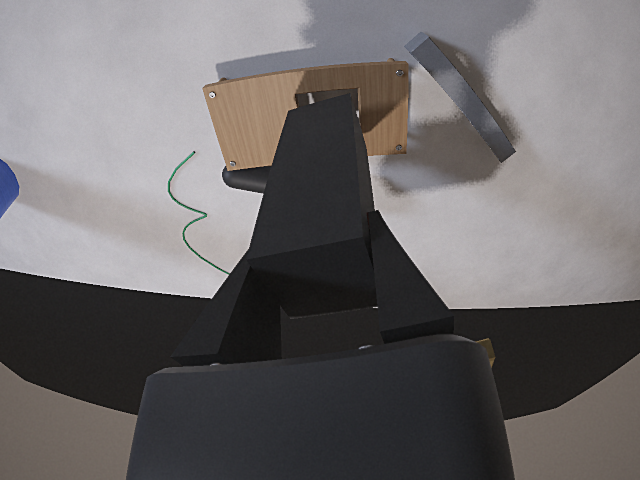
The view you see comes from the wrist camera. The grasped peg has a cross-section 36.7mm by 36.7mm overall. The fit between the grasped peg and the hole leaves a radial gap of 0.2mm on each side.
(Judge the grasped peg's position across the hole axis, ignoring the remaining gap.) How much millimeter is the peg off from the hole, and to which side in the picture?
1.3 mm to the left

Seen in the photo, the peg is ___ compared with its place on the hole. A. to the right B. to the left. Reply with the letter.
B

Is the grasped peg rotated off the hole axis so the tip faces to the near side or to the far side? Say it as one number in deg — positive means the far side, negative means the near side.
0

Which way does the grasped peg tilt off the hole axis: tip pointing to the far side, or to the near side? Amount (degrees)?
0°

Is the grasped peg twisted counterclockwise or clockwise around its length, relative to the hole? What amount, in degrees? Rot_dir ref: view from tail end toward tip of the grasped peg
Counterclockwise, 12°

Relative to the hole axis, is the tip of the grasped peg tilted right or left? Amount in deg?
Right, 3°

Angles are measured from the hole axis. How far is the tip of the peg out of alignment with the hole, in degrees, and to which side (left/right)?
3 degrees, right
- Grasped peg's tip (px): (328, 128)
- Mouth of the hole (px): (330, 118)
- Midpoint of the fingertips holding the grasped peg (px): (320, 235)
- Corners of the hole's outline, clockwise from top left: (296, 94), (358, 88), (361, 142), (304, 147)
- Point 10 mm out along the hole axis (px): (330, 125)
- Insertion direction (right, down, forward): [0.00, -0.71, 0.70]
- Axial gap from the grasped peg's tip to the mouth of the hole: 13.2 mm
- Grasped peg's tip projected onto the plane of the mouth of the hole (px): (328, 119)
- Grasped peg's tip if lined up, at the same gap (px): (330, 128)
